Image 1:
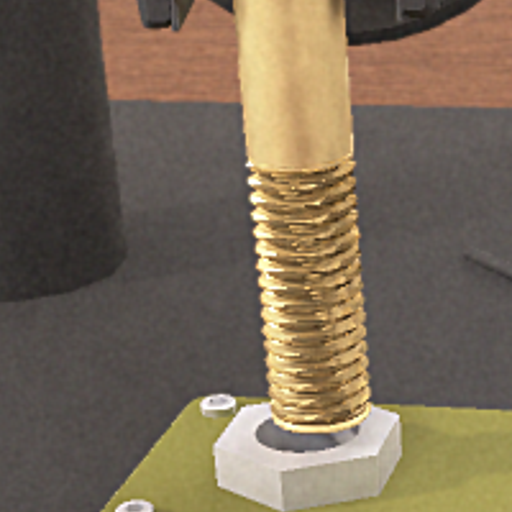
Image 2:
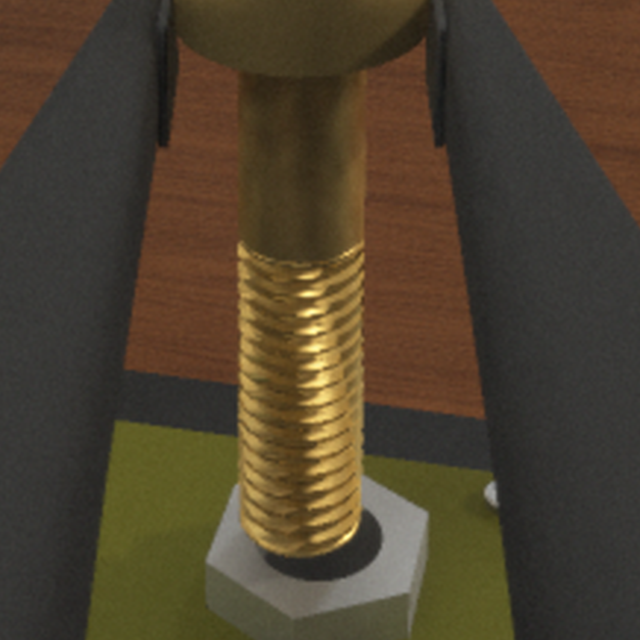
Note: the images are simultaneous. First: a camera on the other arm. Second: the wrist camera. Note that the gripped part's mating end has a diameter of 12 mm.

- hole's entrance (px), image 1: (307, 430)
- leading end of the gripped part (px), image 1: (321, 415)
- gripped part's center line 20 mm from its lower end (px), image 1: (308, 251)
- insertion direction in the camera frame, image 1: [0.04, 0.87, 0.49]
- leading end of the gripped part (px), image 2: (300, 518)
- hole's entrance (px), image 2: (318, 536)
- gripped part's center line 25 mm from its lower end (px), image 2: (301, 290)
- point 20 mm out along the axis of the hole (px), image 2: (319, 357)
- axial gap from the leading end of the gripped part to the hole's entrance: 2.0 mm
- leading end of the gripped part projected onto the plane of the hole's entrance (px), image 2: (300, 535)
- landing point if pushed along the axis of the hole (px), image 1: (322, 430)

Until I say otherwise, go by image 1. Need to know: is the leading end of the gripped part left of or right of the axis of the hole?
right

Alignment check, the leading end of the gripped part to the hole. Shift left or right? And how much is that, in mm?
1.8 mm left
